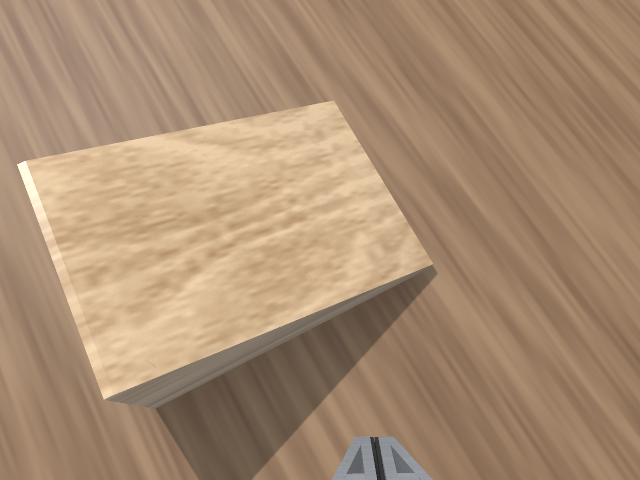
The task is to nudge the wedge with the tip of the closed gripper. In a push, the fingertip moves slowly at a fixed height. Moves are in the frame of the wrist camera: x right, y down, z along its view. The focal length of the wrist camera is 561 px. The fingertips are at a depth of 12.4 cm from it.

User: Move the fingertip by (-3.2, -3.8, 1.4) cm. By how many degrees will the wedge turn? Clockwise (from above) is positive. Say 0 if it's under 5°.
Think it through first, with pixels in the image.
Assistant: The push goes from (373, 454) to (236, 280).
In the image, it goes mostly up.
The center of mass is at (206, 247). Projected to the push's height, it's at (203, 242).
The push's line passes through the center of mass.
Pushing up, through the center of mass, slides it with almost no turn.
Answer: 0
